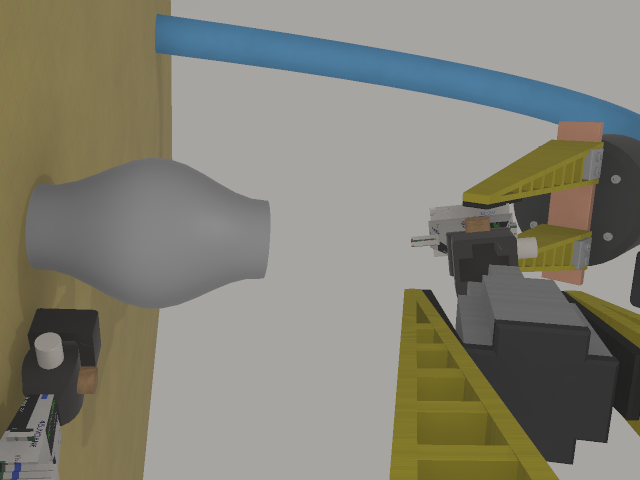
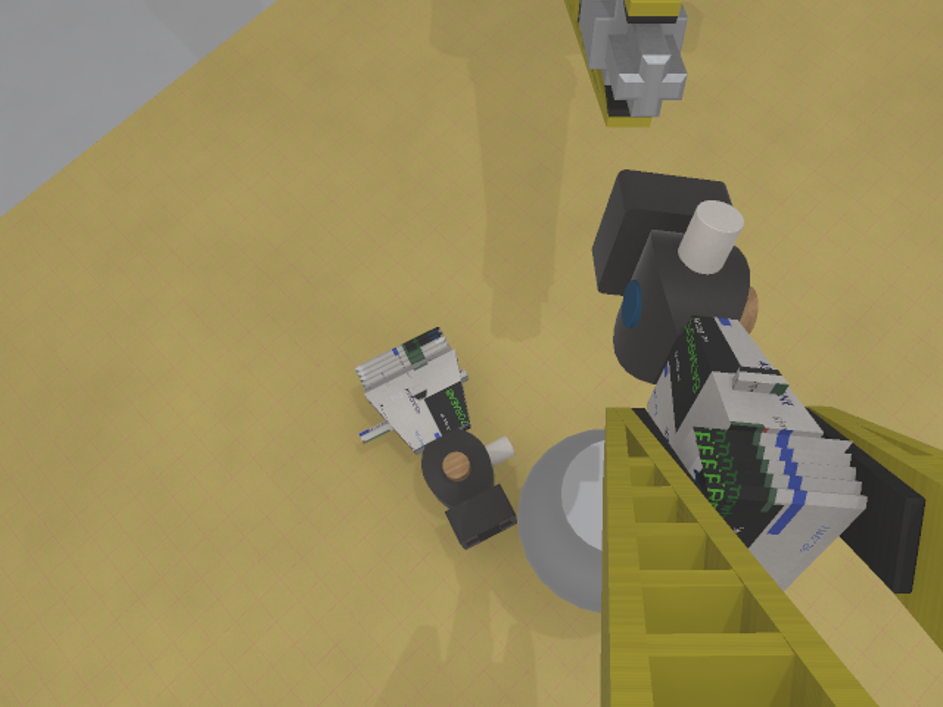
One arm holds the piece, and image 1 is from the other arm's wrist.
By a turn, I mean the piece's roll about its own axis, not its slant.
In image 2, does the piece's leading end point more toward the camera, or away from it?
Away
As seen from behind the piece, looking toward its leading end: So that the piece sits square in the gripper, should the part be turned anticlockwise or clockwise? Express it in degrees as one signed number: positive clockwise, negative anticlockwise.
-8
